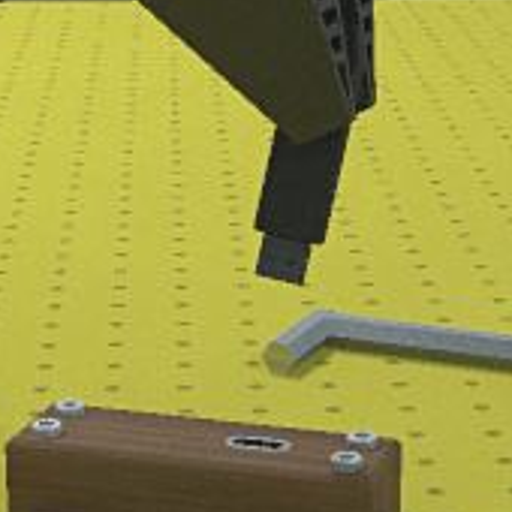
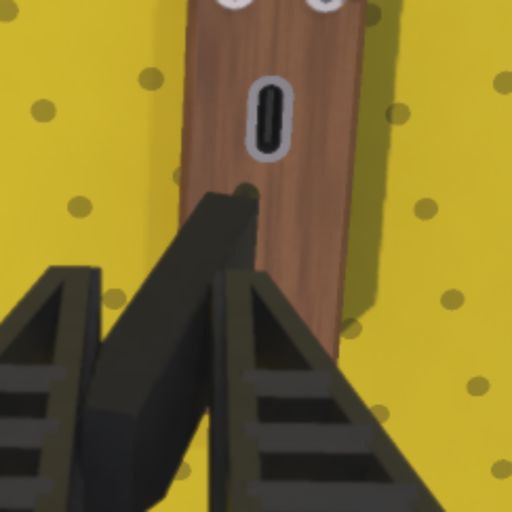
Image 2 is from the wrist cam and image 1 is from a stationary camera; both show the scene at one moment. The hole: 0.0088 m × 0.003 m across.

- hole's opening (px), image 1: (258, 443)
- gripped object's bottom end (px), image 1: (278, 280)
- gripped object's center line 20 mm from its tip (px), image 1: (306, 158)
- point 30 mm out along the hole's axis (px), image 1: (258, 267)
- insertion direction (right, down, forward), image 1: [0.01, 0.94, 0.34]
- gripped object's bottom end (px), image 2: (245, 223)
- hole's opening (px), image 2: (269, 119)
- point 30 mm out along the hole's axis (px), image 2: (289, 263)
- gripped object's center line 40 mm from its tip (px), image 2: (117, 449)
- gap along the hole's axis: 27 mm
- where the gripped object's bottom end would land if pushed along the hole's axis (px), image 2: (235, 100)
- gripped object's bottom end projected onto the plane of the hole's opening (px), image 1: (278, 436)
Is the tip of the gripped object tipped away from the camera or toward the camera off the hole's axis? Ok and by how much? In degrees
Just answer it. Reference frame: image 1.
toward, 11.9 degrees
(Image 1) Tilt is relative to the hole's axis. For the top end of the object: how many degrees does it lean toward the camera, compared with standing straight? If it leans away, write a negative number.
-11.9°
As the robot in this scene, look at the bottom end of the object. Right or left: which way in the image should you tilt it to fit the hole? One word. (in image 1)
right
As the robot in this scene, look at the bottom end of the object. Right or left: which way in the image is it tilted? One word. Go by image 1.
left
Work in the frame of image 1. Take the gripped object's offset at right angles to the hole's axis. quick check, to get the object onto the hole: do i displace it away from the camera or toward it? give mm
toward the camera, 3 mm
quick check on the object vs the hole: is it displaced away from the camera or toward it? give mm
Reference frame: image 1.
away from the camera, 3 mm
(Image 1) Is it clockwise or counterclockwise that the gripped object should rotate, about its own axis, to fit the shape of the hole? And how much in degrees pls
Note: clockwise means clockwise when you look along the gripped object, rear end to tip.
counterclockwise, 0.2 degrees
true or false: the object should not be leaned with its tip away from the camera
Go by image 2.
true
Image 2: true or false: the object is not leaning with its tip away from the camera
false
